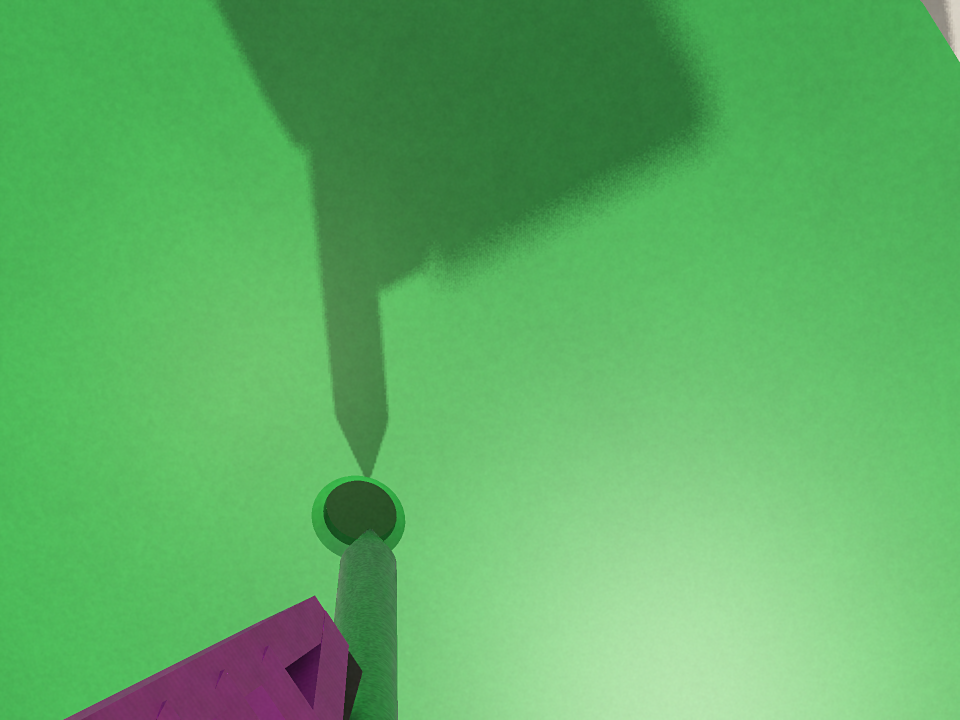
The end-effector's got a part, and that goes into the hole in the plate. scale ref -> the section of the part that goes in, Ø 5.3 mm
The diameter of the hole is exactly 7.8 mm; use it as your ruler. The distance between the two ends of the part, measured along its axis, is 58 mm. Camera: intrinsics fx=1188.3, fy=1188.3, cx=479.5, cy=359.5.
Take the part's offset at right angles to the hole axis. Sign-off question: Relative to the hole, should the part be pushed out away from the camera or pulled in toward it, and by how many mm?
Out away from the camera, 2 mm

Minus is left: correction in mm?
-2 mm

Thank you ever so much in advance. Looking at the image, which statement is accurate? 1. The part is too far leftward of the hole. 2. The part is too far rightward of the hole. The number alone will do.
2

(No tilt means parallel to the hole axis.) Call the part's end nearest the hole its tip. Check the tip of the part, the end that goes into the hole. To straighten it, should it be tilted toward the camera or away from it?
Toward the camera

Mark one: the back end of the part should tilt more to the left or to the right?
left

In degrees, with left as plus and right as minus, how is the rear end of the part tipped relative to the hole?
-6°
